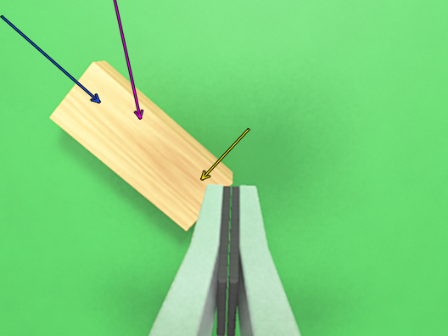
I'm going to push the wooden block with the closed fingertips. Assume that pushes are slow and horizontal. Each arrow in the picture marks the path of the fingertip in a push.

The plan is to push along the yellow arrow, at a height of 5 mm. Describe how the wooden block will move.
It slides, and turns clockwise by about 30° (seen from above).
